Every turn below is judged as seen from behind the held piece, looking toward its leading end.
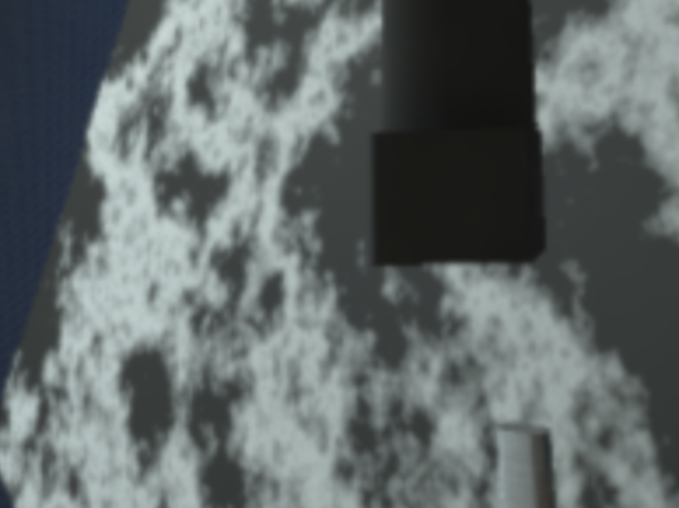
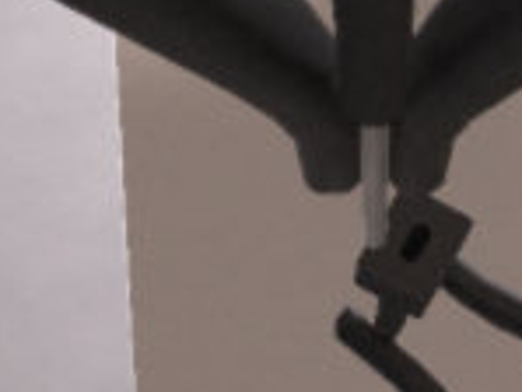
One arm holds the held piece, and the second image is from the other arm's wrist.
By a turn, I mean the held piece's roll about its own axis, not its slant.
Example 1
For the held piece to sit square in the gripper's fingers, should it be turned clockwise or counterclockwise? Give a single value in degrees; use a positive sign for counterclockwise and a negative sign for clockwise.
10
